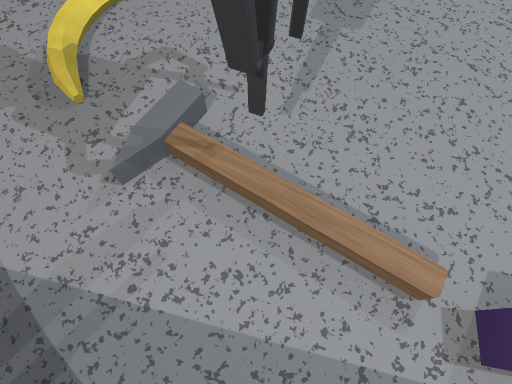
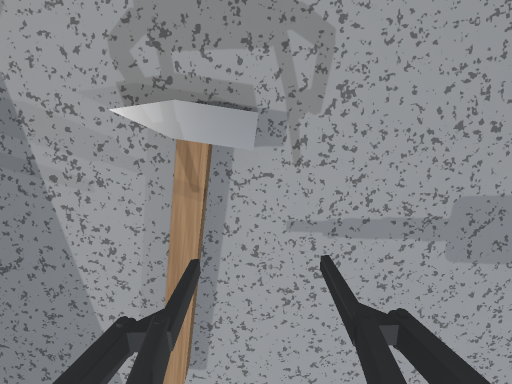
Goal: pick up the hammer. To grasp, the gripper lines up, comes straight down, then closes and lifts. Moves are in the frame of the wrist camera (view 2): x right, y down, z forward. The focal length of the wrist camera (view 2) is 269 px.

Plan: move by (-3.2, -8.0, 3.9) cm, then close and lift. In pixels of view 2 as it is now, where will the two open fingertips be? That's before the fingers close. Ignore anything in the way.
(168, 144) and (264, 141)

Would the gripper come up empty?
No.

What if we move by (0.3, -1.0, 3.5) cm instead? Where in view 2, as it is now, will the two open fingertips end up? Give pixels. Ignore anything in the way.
(214, 239) and (313, 236)

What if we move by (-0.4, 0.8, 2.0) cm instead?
(200, 269) and (307, 266)

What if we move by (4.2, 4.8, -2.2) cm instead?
(272, 369) and (411, 366)

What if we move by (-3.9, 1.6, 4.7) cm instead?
(162, 269) and (255, 267)
